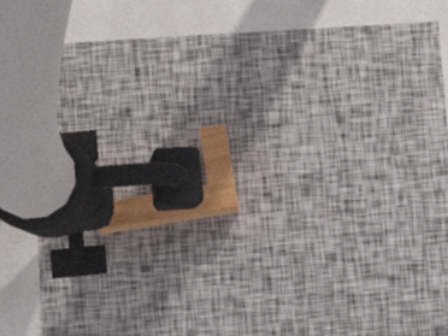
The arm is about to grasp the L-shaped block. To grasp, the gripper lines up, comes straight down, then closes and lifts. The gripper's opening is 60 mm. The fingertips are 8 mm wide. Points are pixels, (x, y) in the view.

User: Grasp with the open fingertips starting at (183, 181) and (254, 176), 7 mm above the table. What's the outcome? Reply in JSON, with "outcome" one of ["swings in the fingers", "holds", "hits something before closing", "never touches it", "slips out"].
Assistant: {"outcome": "holds"}
